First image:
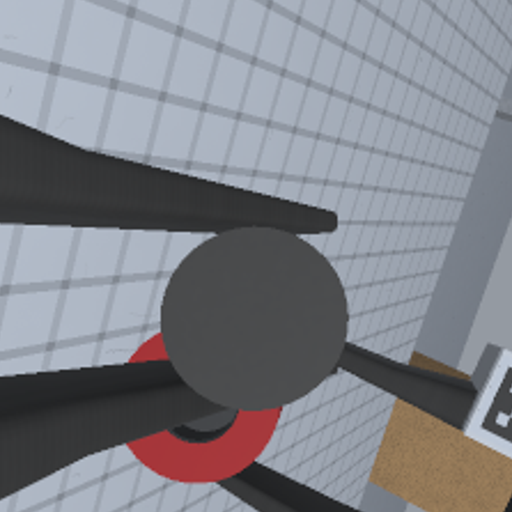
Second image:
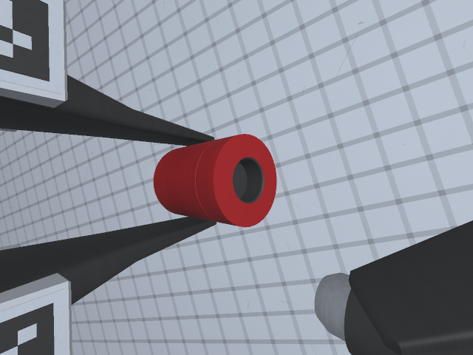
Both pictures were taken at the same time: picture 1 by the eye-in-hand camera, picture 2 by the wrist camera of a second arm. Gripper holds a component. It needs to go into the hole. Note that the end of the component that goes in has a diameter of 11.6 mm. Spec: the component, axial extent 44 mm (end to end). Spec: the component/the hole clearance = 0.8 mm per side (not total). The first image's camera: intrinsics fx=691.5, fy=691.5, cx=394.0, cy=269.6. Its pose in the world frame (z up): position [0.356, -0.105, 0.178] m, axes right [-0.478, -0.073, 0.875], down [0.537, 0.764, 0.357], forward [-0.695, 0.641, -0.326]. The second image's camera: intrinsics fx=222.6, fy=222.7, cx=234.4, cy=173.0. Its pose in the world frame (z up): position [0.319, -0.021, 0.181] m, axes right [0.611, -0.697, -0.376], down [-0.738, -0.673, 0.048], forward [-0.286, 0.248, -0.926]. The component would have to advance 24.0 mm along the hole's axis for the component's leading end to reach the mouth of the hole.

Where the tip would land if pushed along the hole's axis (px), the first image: (280, 281)
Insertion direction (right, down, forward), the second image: [-0.70, 0.03, 0.72]

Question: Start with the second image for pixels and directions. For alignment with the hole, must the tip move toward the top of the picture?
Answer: Yes
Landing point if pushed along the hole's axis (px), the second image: (244, 267)
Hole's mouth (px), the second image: (249, 180)
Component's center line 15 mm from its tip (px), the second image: (414, 334)

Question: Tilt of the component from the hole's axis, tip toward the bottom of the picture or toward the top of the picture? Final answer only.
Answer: Up

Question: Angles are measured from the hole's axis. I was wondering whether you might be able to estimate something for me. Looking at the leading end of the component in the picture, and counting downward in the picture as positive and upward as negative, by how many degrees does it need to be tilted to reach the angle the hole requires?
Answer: +2°
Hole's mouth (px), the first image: (198, 403)
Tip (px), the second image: (326, 297)
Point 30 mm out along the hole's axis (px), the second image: (357, 178)
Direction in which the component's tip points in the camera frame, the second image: [-0.63, 0.03, 0.77]
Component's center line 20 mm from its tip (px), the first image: (263, 295)
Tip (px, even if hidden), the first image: (267, 285)

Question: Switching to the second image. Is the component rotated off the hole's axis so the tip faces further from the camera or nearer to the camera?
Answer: Further

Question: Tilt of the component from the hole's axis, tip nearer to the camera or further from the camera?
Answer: Further
